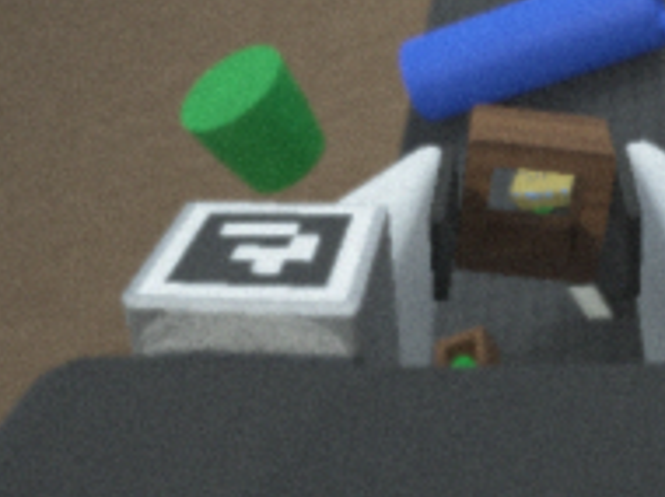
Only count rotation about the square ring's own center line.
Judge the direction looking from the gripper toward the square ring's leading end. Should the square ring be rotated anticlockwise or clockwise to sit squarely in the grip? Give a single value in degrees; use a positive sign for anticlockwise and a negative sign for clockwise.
+9

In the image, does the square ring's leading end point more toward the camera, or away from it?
away
